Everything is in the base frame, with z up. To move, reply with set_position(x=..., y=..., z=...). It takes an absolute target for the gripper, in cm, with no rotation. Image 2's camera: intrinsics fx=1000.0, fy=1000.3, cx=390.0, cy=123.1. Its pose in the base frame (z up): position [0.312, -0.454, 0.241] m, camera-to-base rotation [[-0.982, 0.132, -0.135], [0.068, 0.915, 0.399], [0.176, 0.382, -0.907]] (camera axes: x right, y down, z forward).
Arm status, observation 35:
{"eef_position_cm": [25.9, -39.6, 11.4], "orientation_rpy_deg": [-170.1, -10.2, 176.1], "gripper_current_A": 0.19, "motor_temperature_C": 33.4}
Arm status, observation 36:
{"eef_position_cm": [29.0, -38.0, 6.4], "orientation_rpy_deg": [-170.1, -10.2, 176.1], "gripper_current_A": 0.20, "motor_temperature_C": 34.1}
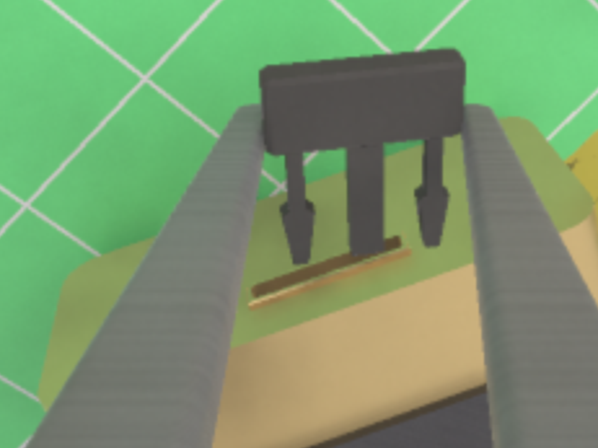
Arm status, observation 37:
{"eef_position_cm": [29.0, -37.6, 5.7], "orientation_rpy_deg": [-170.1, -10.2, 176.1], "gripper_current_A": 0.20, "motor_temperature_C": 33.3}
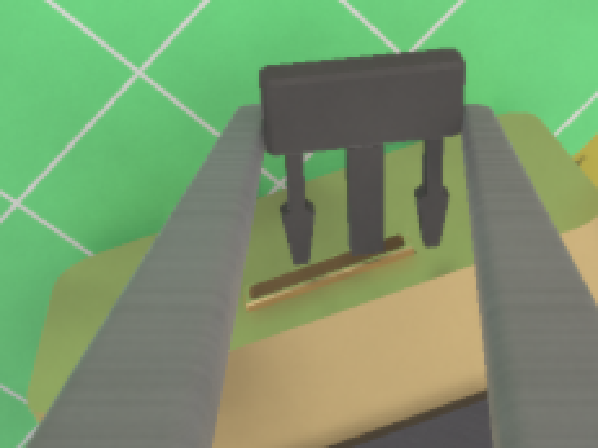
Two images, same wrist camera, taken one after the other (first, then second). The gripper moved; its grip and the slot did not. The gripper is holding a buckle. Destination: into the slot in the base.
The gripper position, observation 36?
[29.0, -38.0, 6.4]
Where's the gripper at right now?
[29.0, -37.6, 5.7]
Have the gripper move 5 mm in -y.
set_position(x=29.0, y=-38.1, z=5.7)
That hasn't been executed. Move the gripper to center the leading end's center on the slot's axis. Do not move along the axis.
set_position(x=29.9, y=-37.4, z=4.8)
